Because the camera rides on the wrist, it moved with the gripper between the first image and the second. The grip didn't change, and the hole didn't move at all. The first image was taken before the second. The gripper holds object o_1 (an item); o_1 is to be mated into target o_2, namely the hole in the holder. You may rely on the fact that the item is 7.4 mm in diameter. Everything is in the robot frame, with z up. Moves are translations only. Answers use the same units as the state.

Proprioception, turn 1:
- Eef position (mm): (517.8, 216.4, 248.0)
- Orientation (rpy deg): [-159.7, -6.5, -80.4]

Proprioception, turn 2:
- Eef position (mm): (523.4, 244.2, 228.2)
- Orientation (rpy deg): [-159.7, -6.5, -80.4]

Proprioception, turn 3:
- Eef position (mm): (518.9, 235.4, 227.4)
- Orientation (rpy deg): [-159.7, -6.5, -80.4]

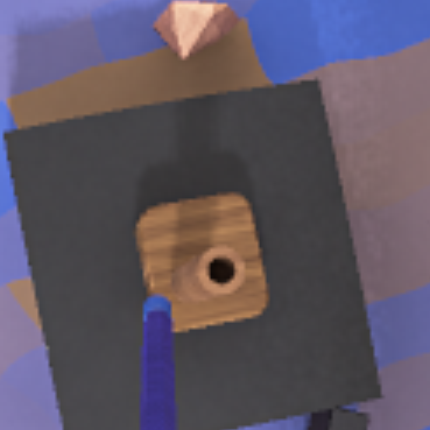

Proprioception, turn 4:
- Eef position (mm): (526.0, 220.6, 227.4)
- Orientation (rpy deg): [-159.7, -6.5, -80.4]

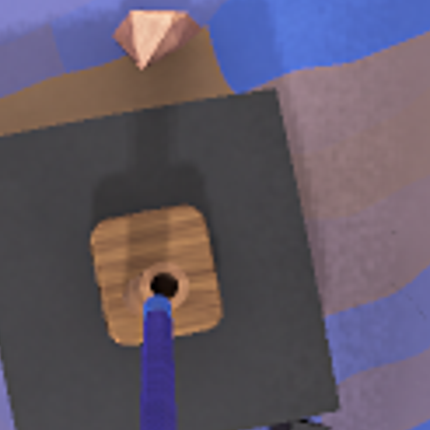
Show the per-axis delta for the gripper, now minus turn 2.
(2.6, -23.6, -0.8)
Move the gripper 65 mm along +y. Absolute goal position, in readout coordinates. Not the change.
(526.0, 285.6, 227.4)
